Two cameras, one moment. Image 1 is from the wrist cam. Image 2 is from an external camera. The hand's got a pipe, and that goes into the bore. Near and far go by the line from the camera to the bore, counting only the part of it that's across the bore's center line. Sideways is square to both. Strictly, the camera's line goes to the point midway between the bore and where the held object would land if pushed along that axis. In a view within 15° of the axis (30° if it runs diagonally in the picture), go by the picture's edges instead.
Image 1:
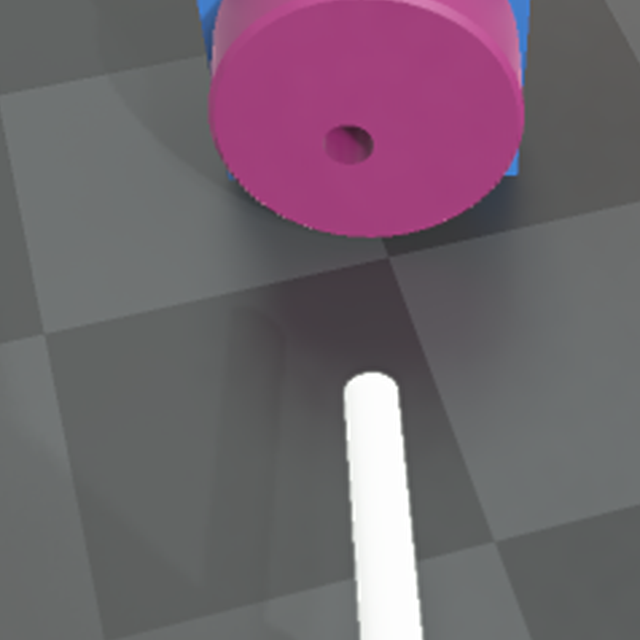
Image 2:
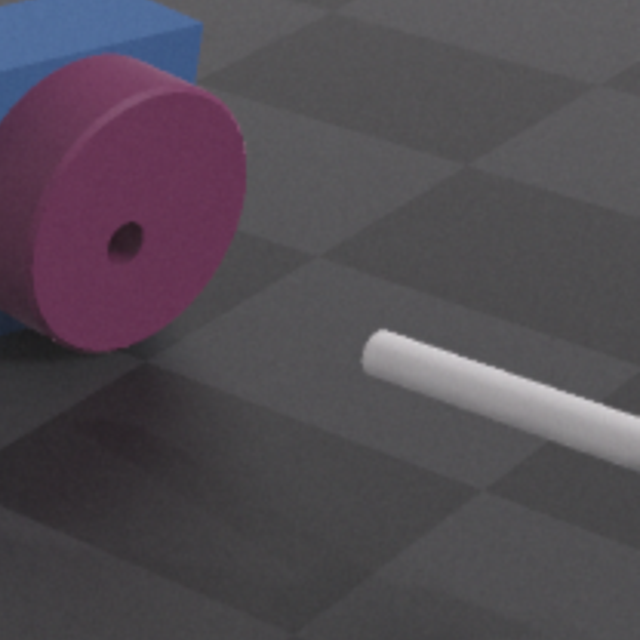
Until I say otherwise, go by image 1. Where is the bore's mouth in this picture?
(348, 145)
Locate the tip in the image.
(370, 392)
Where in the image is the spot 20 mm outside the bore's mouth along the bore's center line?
(347, 244)
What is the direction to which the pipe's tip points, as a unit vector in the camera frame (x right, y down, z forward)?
[-0.09, -0.80, 0.59]
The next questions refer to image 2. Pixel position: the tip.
(377, 352)
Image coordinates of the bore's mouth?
(125, 243)
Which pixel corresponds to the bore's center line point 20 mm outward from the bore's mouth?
(218, 293)
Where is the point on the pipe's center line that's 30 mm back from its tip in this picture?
(562, 418)
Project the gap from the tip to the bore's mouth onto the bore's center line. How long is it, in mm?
47.6 mm
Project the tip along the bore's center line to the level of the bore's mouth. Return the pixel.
(142, 229)
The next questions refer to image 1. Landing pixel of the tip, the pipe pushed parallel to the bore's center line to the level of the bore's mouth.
(370, 135)
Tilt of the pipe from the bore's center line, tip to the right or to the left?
Left
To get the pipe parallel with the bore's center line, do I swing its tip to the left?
No
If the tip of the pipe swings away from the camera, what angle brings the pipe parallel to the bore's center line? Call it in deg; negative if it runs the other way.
-7
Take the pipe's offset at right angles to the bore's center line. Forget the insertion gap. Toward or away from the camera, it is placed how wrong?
Too much toward the camera
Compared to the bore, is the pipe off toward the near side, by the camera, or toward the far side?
Toward the near side, 1.9 mm.
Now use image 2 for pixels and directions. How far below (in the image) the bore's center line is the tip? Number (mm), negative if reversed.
-3.3
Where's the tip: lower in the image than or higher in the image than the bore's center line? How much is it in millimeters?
Higher, 3.3 mm
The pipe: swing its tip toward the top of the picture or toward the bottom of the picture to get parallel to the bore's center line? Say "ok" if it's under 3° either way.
Up
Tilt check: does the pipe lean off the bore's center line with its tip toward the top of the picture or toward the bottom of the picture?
Down
